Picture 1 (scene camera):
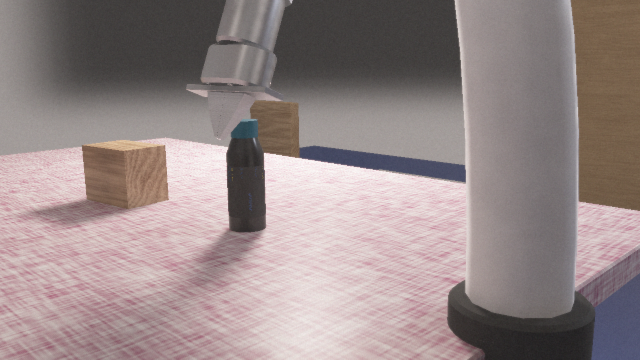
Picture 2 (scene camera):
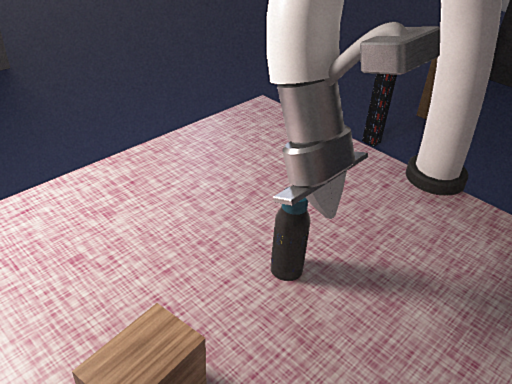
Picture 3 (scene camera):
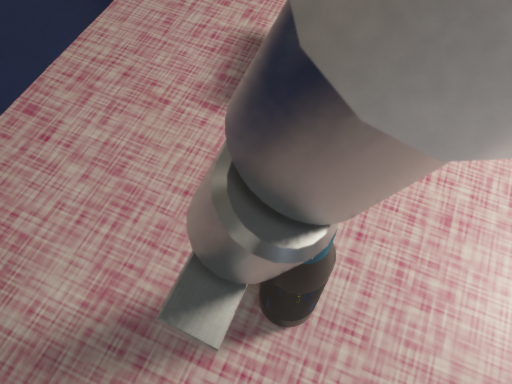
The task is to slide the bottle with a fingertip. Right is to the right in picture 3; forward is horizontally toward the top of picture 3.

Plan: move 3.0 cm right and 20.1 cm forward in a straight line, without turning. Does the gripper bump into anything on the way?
No
